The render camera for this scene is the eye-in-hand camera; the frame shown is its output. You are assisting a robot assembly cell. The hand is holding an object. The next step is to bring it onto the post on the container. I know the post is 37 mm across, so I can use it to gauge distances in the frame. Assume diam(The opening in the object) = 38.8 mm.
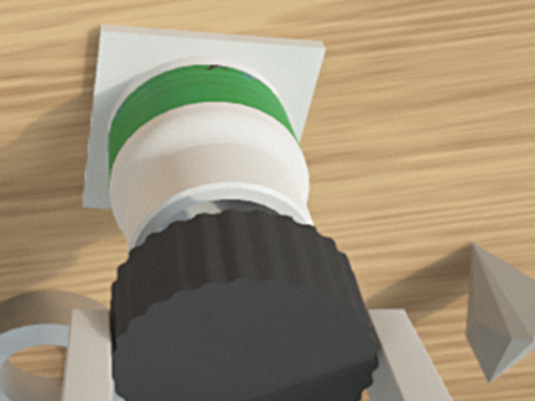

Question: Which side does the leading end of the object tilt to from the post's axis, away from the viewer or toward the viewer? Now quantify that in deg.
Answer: Toward, 2°

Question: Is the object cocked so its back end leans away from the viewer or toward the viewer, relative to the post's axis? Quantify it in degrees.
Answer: Away, 2°

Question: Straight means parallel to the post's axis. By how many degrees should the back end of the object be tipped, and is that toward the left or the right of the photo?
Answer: 3°, toward the right.

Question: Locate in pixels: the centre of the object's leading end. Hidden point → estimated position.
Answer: (231, 298)

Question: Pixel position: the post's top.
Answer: (222, 259)

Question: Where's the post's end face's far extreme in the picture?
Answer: (235, 320)

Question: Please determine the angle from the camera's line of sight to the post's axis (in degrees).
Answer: 45°

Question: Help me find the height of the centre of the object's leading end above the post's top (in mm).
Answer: 10.3 mm

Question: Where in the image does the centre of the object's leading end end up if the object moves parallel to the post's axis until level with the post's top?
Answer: (222, 258)
